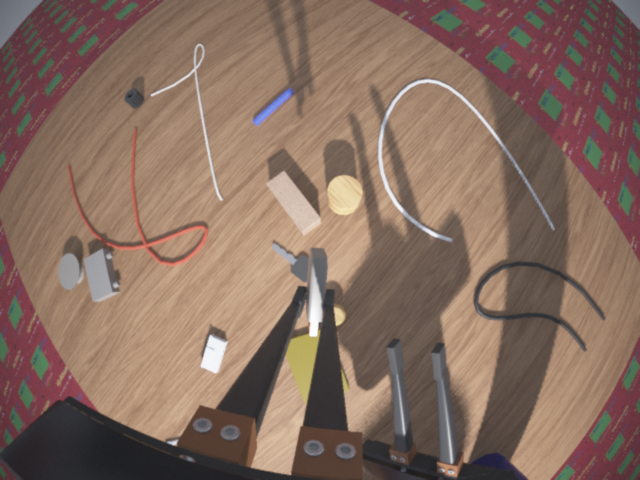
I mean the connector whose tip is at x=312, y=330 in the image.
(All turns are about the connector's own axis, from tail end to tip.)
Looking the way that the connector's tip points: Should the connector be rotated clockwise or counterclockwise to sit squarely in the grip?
clockwise

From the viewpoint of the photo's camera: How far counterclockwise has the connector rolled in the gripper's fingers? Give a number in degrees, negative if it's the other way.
13

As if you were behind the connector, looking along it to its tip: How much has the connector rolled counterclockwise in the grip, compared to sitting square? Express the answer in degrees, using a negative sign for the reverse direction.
13

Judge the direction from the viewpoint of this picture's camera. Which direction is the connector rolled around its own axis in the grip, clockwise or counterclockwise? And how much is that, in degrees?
counterclockwise, 13°
